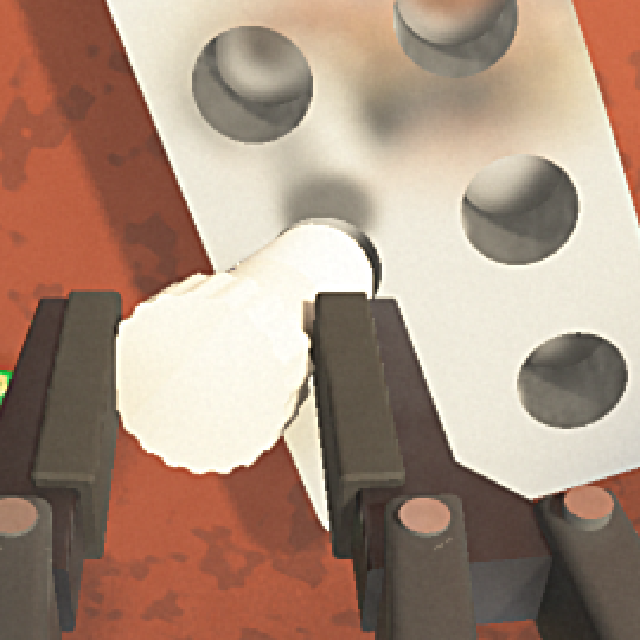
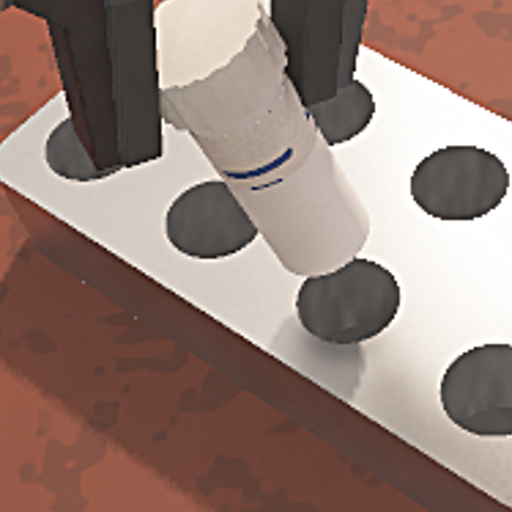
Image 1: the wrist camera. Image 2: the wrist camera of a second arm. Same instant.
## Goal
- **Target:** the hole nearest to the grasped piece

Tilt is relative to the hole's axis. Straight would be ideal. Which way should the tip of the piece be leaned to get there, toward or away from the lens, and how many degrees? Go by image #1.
Toward the lens, 8°
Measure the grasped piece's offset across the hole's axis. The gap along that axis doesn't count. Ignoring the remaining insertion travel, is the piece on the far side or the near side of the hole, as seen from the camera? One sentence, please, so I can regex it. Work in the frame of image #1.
It is on the near side.
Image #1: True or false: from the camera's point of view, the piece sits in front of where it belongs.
True
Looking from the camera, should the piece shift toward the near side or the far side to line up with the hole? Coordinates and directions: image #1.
Far side
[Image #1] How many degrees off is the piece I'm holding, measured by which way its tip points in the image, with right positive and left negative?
13°
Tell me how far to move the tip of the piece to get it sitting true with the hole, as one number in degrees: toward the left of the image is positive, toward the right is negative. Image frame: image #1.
13°
